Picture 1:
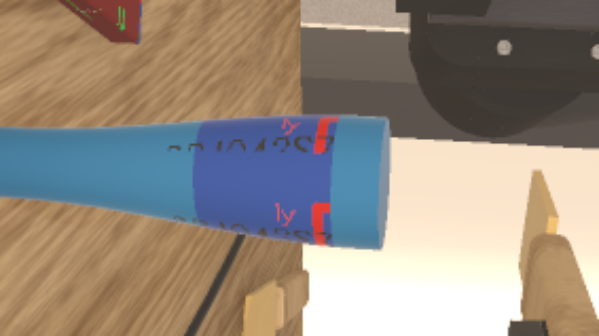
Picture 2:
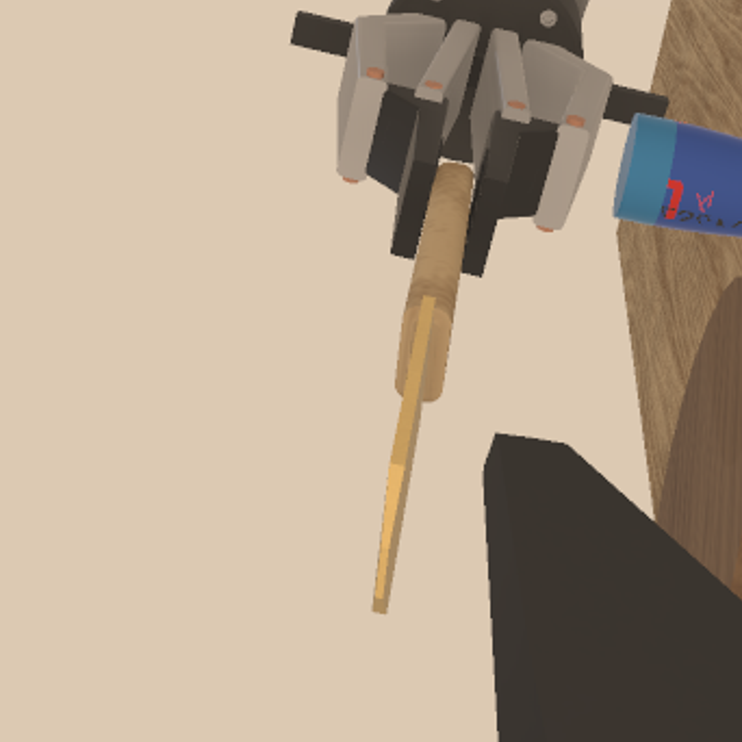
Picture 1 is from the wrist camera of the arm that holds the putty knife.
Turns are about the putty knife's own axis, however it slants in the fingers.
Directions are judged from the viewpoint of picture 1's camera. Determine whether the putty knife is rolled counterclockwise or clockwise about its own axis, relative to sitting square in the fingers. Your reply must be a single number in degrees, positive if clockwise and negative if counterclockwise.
+6.7
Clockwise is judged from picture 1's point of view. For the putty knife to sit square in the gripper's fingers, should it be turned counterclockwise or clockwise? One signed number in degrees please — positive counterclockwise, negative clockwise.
+6.7
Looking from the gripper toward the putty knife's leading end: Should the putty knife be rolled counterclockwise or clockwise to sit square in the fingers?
Counterclockwise
